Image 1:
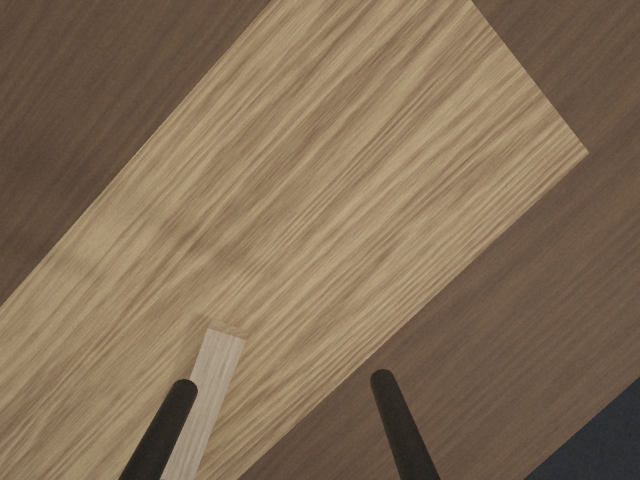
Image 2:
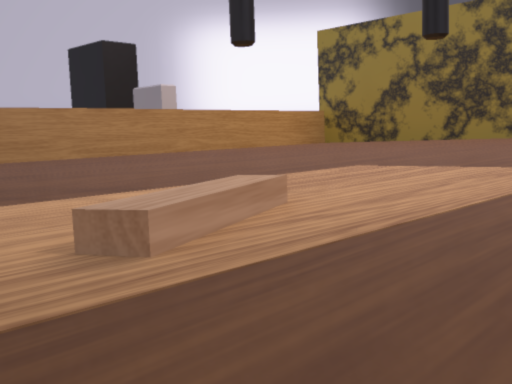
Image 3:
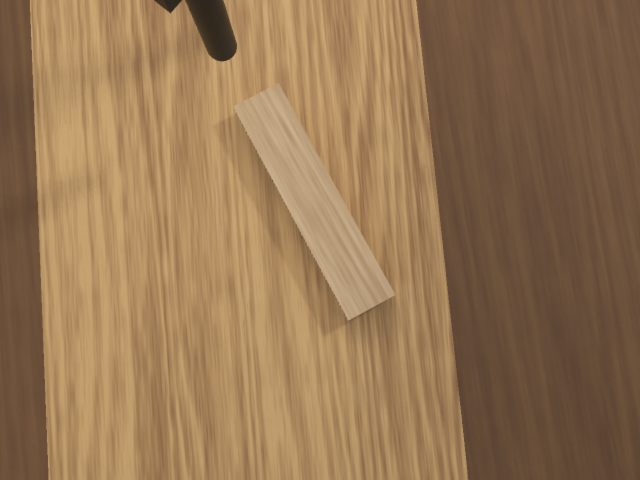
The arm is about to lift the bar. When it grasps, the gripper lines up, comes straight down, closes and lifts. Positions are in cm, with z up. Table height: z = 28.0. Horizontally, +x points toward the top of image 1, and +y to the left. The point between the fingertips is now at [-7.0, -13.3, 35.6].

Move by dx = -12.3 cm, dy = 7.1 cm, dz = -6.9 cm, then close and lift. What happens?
A finger catches its edge, and pushes it aside.

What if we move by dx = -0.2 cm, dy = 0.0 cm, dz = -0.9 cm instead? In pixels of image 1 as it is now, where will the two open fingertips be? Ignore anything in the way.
[204, 382] and [365, 373]

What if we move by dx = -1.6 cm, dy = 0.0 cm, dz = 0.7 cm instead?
[196, 428] and [371, 418]
